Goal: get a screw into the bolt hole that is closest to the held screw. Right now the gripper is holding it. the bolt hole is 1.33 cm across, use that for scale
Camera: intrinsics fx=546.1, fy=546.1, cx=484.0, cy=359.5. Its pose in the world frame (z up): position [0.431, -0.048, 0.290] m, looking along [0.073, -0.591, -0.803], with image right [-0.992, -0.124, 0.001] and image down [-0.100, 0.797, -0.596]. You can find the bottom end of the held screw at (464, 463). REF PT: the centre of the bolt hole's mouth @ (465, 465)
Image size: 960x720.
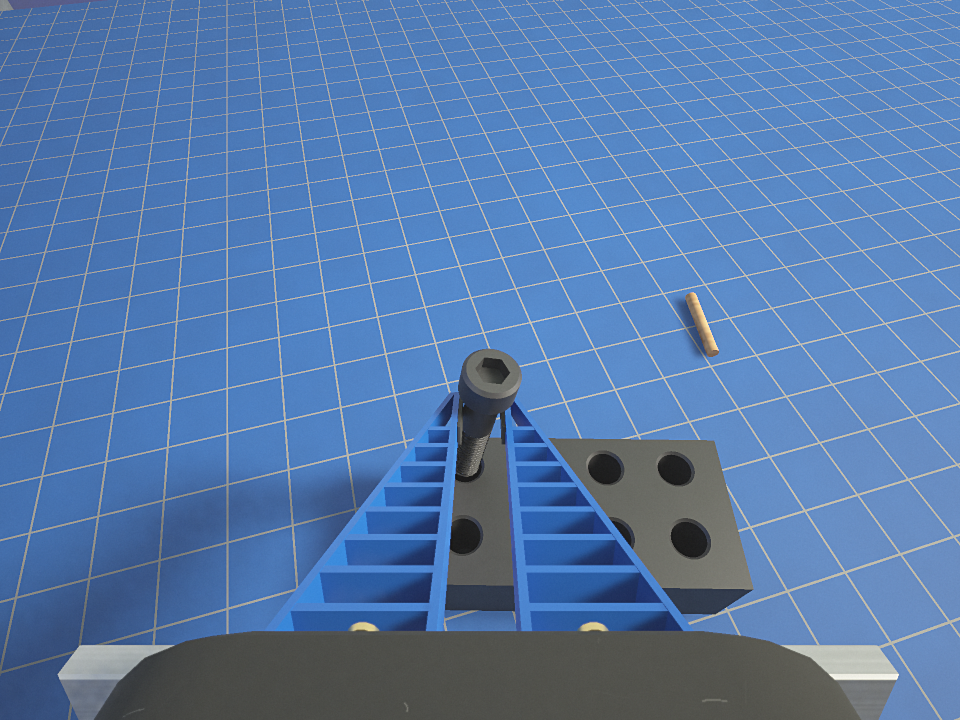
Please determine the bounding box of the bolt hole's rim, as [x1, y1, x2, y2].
[448, 450, 481, 481]
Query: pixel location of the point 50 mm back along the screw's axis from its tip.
(485, 393)
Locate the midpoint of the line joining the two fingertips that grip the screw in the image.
(481, 400)
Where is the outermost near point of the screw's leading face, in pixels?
(465, 476)
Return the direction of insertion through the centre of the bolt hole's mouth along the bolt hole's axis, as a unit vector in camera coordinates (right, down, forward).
[0.00, 0.60, 0.80]
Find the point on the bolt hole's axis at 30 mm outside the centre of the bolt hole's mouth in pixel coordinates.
(462, 428)
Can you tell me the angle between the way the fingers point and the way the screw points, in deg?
61°
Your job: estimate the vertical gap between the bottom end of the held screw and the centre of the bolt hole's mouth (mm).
5.4 mm
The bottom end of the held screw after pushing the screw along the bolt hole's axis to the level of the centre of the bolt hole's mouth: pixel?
(465, 469)
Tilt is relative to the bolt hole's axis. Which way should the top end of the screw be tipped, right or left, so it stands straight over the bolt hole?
It should be tipped left.
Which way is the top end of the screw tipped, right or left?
It's tipped right.
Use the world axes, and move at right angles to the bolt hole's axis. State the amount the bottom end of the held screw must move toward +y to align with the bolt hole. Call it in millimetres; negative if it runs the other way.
-1.5
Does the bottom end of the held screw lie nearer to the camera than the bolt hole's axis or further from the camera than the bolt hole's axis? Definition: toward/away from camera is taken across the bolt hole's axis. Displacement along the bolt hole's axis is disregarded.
nearer
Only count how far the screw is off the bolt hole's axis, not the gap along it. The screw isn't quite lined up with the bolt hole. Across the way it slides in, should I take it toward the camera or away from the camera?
away
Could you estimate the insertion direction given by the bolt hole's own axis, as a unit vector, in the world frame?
[0.00, 0.00, -1.00]
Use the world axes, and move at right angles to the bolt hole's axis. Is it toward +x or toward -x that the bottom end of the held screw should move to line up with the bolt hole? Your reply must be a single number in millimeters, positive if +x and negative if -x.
0.1
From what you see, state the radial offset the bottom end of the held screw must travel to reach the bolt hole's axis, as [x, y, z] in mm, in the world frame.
[0.1, -1.5, 0.0]
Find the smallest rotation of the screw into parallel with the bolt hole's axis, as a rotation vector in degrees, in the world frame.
[-2, 9, 0]
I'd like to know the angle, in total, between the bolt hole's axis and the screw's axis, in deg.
9°
